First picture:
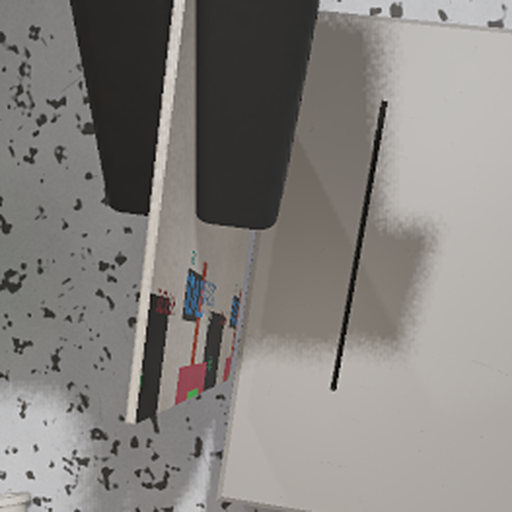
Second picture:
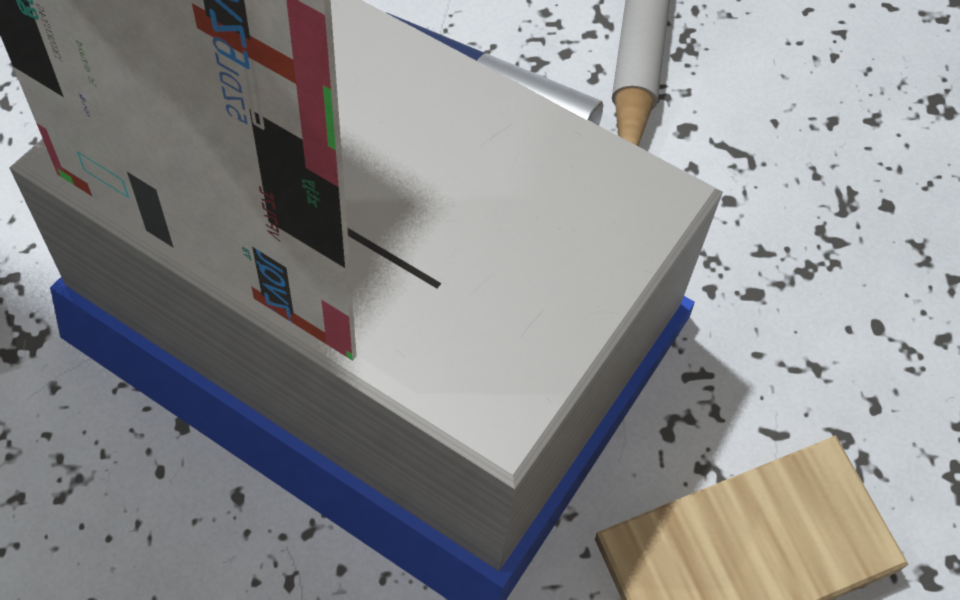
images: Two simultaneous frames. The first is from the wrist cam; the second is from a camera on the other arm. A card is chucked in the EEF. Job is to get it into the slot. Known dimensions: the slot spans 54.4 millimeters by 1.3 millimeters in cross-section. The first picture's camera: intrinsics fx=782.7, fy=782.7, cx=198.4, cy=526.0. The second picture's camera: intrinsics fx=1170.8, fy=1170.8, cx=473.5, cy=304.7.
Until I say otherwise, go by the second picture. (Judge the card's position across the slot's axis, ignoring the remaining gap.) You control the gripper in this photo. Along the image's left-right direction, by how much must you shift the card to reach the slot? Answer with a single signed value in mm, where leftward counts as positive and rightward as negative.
-15.5 mm
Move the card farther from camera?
Yes
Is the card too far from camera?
No
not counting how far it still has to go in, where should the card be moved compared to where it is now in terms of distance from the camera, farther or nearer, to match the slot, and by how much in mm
farther, 14.2 mm
